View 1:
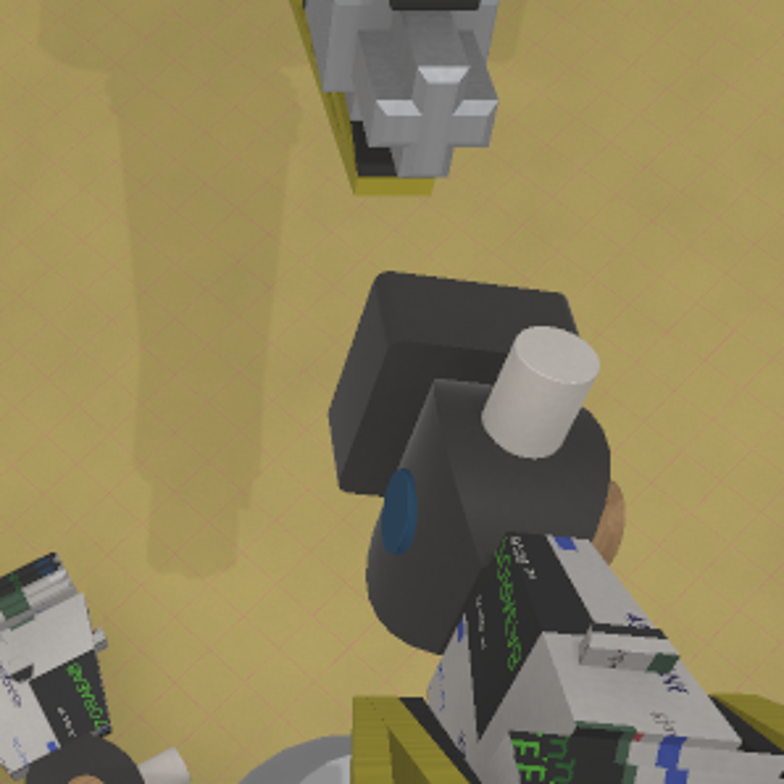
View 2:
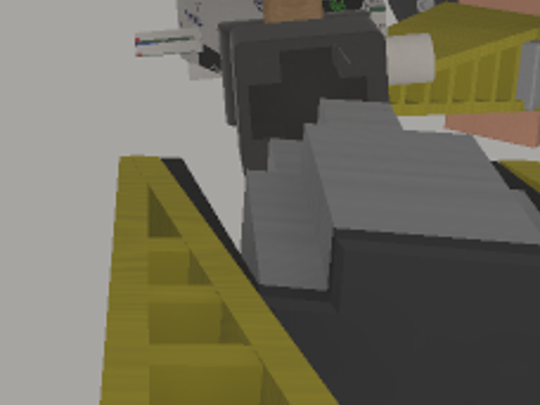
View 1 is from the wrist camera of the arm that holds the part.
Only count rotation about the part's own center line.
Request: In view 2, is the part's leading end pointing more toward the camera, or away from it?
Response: Toward
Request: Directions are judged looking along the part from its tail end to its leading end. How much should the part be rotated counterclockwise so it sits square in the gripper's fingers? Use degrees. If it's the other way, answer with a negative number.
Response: 8.3
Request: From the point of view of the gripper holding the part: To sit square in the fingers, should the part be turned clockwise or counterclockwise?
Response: Counterclockwise
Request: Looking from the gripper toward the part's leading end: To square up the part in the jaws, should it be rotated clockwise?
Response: No
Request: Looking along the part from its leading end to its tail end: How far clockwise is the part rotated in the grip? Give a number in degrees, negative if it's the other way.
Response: -8.3
